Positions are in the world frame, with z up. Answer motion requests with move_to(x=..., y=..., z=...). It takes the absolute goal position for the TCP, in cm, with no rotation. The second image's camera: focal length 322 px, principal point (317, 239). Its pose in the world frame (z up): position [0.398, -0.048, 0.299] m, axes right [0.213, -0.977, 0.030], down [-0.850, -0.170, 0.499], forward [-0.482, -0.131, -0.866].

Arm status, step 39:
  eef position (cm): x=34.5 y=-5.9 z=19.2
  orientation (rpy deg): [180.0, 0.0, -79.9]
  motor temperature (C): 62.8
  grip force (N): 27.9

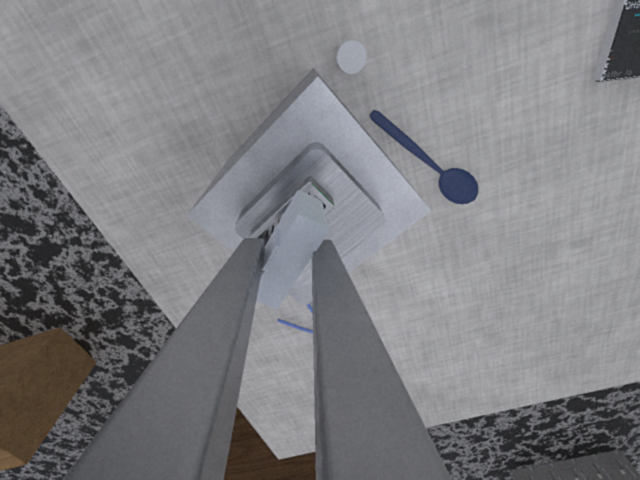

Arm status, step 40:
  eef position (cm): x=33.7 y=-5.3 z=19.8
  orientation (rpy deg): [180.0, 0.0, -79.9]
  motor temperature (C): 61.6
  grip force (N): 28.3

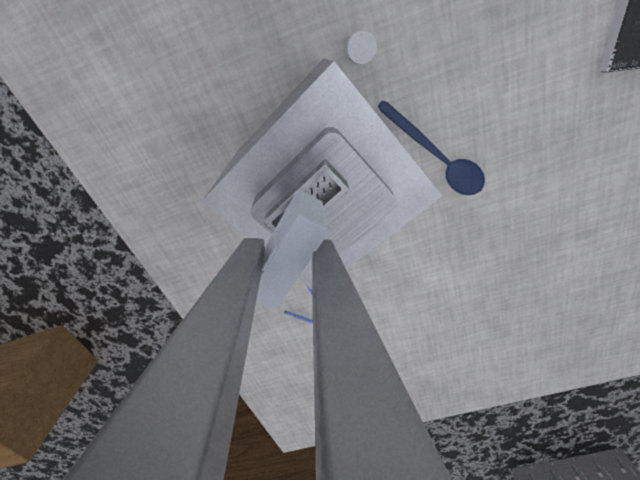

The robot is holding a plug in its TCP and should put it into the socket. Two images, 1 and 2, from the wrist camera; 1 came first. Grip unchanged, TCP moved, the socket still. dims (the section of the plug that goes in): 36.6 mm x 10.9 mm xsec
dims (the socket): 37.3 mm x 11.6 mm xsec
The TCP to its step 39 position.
move_to(x=34.5, y=-5.9, z=19.2)

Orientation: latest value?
[180.0, 0.0, -79.9]
